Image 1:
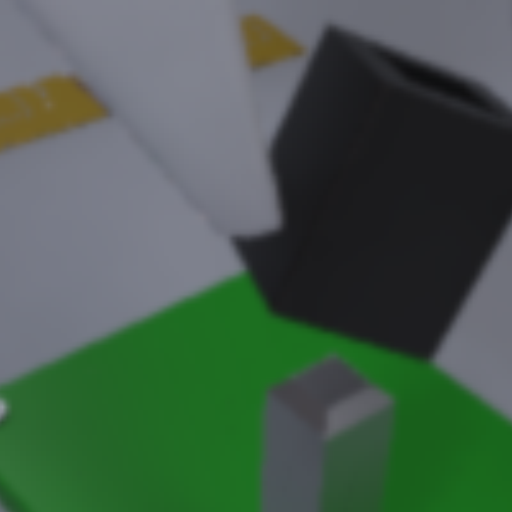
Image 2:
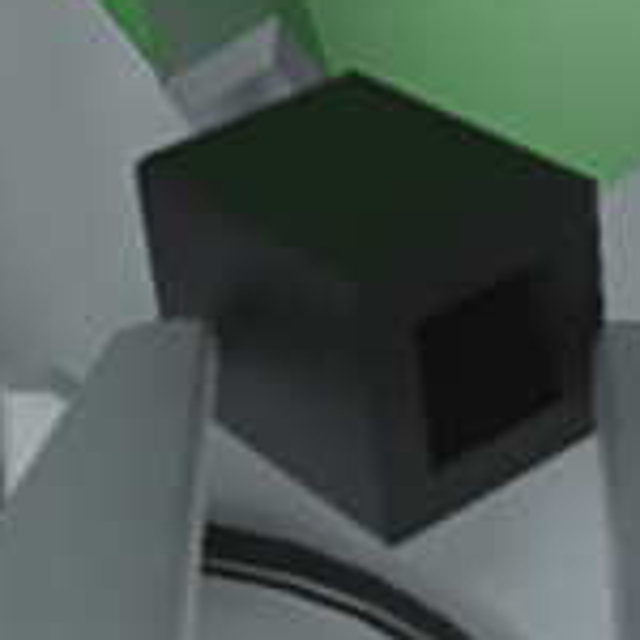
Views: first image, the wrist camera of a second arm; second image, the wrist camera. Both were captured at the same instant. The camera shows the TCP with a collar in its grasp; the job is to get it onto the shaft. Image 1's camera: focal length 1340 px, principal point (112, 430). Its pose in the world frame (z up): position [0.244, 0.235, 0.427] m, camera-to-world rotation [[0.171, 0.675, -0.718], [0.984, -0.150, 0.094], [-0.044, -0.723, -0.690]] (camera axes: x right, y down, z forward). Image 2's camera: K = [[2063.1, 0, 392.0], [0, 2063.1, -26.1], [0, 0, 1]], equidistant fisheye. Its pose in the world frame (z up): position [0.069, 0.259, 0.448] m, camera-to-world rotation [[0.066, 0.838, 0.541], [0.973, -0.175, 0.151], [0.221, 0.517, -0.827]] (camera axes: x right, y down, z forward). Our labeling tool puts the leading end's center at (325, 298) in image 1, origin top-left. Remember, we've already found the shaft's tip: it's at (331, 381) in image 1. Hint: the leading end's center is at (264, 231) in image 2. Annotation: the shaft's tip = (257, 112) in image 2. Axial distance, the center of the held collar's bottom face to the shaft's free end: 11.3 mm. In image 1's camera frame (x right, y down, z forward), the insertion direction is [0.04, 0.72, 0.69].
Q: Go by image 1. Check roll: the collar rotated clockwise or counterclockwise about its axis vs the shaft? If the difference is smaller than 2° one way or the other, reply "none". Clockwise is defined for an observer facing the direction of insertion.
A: clockwise
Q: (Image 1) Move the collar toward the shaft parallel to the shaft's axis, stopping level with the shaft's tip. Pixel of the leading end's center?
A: (318, 389)
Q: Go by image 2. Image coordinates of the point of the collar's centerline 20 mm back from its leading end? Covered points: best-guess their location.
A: (473, 353)
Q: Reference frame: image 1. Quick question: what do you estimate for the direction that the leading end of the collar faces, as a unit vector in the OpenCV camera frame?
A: [-0.37, 0.81, 0.45]
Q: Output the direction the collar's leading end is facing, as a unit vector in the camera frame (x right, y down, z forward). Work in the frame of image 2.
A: [-0.62, -0.24, 0.75]
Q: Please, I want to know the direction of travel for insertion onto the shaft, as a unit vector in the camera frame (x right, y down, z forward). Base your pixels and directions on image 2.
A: [-0.22, -0.52, 0.83]
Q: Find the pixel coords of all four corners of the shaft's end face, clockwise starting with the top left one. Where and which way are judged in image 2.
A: (199, 106), (272, 63), (313, 119), (242, 160)
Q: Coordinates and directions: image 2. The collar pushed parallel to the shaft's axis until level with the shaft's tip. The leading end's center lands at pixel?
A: (234, 126)
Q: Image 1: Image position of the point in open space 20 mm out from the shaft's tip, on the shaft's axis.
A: (346, 213)
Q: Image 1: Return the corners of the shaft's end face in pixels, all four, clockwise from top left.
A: (291, 378), (334, 356), (371, 385), (328, 408)
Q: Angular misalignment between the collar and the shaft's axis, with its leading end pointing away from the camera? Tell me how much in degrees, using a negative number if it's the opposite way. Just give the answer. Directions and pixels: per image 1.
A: -18.9
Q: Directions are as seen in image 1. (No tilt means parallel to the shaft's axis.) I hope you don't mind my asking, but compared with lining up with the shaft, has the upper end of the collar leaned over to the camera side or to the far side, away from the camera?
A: Far side
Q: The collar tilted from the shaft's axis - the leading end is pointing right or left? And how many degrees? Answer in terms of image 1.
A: left, 21.3°
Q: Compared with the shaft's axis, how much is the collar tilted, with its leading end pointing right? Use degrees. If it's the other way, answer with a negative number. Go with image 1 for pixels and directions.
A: -21.3
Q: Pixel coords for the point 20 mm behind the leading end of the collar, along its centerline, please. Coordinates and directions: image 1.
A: (428, 99)
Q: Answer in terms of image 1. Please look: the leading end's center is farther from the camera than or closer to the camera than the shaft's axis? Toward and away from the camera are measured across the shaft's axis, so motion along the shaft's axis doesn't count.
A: closer
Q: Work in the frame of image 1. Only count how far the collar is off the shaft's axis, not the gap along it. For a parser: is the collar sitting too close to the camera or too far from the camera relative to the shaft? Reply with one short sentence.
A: It is too close to the camera.
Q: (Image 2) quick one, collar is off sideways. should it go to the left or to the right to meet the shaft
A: to the right
